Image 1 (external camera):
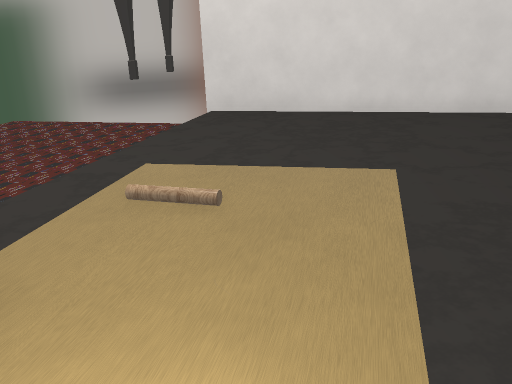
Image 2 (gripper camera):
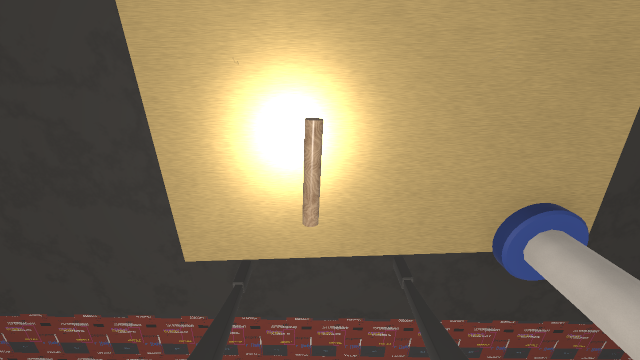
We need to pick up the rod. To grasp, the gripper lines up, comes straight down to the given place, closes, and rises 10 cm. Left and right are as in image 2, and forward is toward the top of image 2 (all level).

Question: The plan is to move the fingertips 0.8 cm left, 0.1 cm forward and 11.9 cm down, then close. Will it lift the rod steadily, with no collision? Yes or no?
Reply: No

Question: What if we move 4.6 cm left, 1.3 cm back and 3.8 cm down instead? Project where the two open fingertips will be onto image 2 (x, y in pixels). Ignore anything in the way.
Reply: [200, 244] and [310, 241]

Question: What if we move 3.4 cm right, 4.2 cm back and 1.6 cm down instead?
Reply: [314, 300] and [431, 297]

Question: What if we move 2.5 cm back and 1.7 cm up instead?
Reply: [249, 325] and [396, 321]

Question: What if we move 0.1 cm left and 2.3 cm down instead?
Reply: [259, 241] and [382, 237]

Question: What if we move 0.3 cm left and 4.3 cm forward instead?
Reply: [237, 194] and [396, 189]

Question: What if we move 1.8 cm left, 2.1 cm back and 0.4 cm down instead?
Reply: [224, 290] and [356, 286]

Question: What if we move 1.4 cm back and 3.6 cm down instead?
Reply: [265, 247] and [377, 244]
